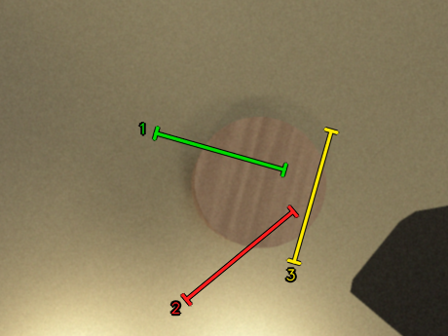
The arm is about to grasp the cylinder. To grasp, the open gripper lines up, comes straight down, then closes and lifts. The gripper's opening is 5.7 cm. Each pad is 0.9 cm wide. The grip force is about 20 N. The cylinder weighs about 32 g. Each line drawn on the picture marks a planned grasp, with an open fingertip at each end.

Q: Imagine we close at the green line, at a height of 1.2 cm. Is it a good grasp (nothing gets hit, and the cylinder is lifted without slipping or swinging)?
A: No
